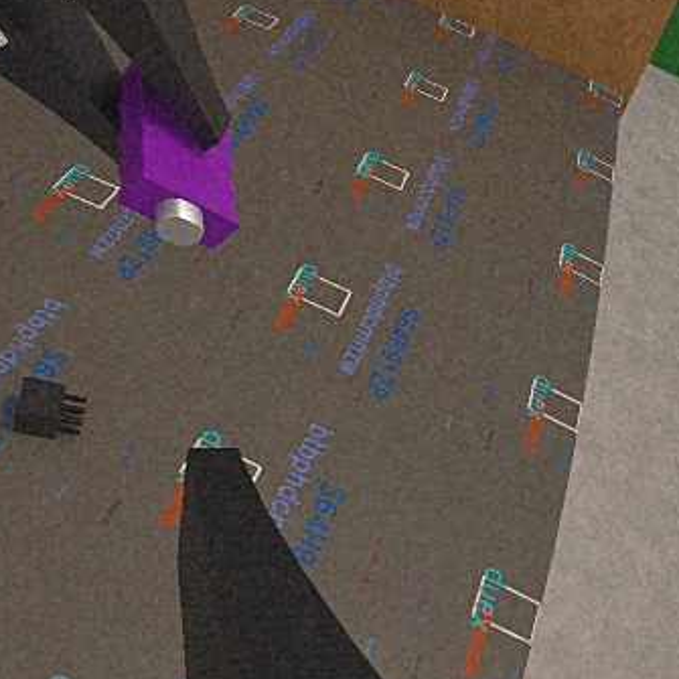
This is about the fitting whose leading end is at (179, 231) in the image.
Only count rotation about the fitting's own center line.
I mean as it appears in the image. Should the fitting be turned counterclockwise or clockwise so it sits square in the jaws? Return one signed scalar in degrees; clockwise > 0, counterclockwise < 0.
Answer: 16.7

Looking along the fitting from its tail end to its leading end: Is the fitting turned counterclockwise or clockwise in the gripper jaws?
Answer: Clockwise

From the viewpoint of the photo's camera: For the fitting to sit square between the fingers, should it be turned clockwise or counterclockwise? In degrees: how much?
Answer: 16.7° clockwise
